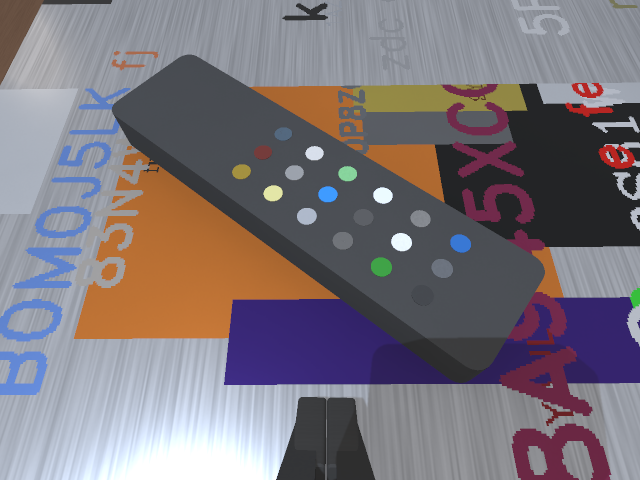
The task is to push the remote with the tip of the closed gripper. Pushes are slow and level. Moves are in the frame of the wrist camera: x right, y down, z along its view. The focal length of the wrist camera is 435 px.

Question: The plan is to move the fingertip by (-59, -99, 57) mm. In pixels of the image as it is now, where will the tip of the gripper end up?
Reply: (188, 128)

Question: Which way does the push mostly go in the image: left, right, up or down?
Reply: up

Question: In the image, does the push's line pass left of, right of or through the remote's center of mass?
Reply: Left of it

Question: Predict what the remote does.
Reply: It slides, and turns clockwise by about 10° (seen from above).

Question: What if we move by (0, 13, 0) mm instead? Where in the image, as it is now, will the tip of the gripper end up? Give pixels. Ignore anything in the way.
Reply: (326, 453)

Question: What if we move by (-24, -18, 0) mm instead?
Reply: (246, 350)
